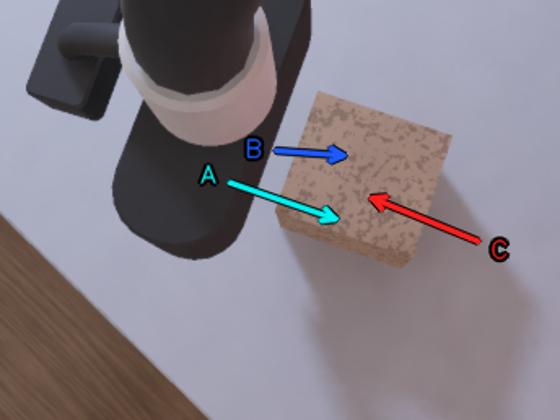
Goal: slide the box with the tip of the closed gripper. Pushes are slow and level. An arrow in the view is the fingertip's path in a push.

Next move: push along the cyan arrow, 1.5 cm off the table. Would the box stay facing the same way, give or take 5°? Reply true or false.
false

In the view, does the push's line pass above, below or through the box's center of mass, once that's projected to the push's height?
Below it

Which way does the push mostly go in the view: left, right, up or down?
right
